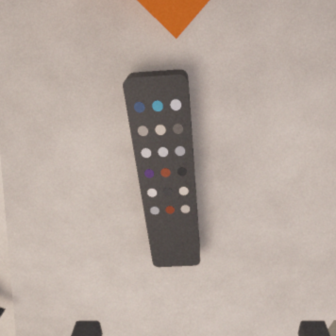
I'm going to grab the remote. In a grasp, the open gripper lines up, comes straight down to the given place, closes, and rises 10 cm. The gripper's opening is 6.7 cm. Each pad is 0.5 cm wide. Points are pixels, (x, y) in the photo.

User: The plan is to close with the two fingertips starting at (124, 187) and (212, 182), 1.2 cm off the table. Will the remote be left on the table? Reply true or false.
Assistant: false
